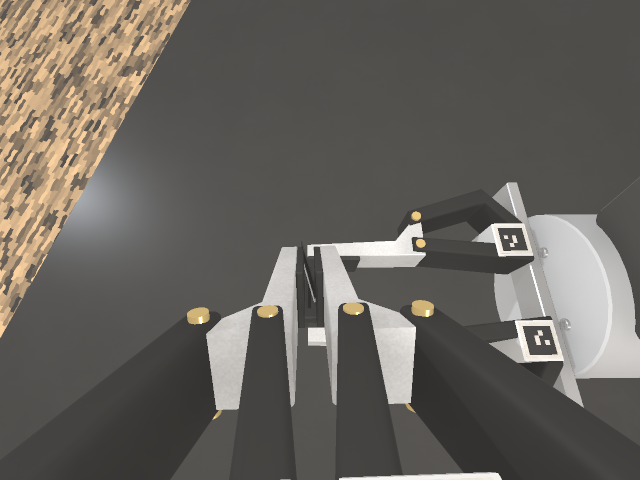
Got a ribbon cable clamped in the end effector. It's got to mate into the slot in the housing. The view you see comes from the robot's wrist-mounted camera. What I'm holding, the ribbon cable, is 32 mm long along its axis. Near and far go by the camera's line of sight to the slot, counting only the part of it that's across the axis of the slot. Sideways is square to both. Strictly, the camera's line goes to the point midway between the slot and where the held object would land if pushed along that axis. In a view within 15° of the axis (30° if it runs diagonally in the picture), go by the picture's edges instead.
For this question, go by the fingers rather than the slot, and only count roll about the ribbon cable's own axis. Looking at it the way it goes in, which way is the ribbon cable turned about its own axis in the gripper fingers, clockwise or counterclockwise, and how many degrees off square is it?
14° counterclockwise
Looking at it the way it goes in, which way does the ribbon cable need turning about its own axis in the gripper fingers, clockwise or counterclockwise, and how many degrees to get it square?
14° clockwise
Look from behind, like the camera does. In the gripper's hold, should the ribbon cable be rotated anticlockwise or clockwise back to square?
It should be rotated clockwise by 14 degrees.
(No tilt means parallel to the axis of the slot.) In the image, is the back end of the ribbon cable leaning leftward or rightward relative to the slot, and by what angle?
Rightward, 4°
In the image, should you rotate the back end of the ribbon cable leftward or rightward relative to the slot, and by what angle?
Leftward, 4°
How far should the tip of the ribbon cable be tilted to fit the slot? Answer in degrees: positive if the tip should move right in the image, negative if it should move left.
+4°
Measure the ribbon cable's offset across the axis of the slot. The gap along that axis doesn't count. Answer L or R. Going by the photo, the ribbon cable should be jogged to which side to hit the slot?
L
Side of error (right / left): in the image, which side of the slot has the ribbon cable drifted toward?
Right
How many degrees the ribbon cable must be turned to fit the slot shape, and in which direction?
15° clockwise
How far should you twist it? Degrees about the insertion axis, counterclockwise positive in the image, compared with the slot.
-15
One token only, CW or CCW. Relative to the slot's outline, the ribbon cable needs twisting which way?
CW
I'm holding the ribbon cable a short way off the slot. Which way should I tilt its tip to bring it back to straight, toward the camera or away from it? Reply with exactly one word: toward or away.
toward
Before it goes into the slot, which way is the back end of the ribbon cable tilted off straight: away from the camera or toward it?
The back end is tilted 6° toward the camera.
